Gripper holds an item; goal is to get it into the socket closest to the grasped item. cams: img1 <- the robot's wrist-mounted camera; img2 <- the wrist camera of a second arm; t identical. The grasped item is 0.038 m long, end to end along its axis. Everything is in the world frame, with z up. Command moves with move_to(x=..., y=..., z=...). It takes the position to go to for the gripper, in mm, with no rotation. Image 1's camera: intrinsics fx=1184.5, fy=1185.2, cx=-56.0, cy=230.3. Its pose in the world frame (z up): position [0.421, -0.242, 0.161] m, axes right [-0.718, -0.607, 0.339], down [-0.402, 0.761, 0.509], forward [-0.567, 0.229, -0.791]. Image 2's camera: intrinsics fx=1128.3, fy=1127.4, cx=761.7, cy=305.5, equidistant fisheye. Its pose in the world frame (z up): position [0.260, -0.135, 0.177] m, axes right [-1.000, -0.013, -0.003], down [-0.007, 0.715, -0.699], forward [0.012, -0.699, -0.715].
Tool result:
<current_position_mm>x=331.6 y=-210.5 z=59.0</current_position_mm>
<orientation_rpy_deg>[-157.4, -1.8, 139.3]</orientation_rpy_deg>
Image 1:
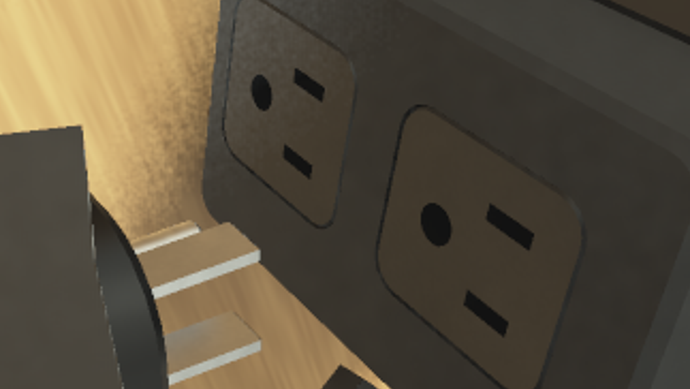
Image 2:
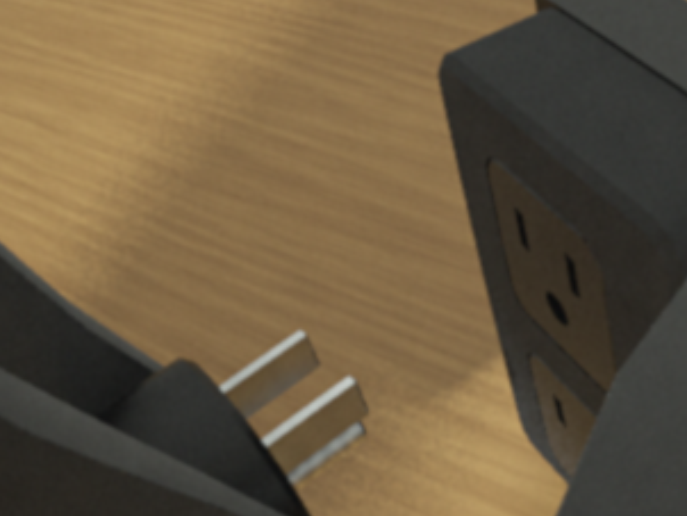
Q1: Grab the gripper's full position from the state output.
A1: x=331.6 y=-210.5 z=59.0
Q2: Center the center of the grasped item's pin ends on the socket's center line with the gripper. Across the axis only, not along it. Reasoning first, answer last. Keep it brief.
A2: Now at x=331.6 y=-210.5 z=59.0
Move by x=-2.8 y=3.0 z=3.9
x: 331.6 - 2.8 = 328.8
y: -210.5 + 3.0 = -207.5
z: 59.0 + 3.9 = 62.9
Answer: move_to(x=328.8, y=-207.5, z=62.9)
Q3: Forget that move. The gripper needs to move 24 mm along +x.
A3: move_to(x=355.6, y=-210.5, z=59.0)
